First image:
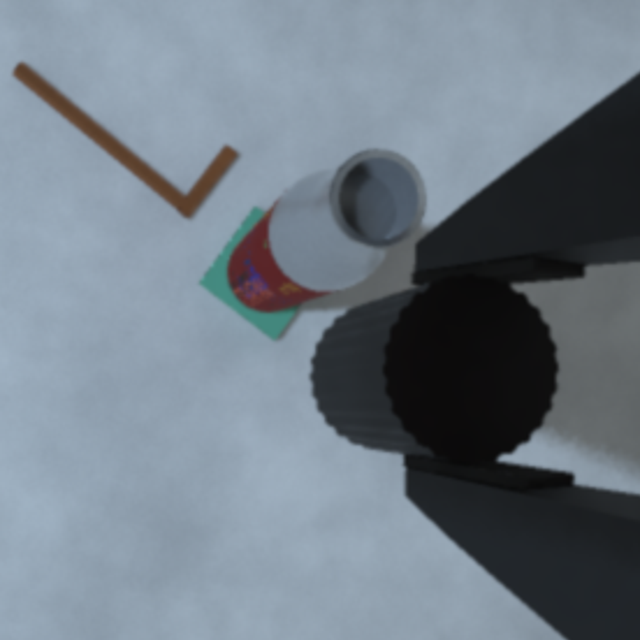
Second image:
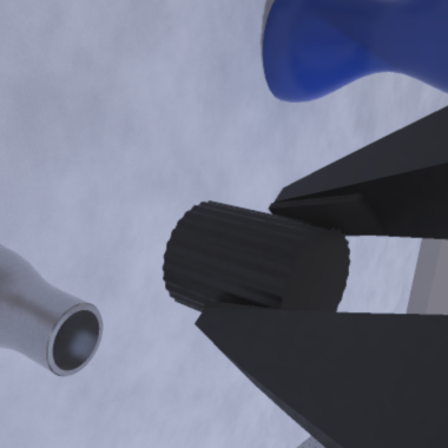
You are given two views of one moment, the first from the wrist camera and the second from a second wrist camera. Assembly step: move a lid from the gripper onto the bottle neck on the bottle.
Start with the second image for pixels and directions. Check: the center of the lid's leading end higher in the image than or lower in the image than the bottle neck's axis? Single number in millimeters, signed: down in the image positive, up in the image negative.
-30.1
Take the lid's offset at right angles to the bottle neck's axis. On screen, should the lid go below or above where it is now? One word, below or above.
below
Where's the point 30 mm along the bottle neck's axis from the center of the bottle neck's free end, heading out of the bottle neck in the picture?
(181, 395)
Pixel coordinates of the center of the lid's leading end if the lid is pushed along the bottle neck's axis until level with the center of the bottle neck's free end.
(156, 240)
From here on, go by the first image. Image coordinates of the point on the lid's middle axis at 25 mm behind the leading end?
(454, 370)
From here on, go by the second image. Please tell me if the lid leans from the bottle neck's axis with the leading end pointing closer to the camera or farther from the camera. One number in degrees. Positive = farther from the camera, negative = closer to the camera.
+6
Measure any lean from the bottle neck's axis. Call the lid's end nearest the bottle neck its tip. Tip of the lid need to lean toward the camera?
Yes
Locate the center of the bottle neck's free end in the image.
(76, 340)
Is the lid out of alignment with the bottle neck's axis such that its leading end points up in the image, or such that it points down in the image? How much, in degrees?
Up, 1 deg
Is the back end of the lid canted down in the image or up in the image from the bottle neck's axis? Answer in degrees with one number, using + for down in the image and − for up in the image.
+1
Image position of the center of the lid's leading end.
(199, 253)
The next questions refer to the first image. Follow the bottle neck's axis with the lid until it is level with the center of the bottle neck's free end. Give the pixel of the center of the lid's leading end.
(358, 374)
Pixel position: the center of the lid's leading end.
(380, 375)
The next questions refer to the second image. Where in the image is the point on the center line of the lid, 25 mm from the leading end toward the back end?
(295, 284)
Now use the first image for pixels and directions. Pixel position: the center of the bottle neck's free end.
(378, 198)
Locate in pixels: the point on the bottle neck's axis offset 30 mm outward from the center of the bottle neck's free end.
(444, 155)
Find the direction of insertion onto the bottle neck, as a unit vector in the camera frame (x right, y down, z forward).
[-0.07, -0.04, 1.00]
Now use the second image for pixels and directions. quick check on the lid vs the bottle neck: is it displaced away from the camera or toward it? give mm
away from the camera, 14.5 mm
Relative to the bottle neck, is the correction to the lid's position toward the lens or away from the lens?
Toward the lens
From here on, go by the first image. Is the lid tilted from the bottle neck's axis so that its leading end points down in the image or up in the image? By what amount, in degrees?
Down, 1 deg
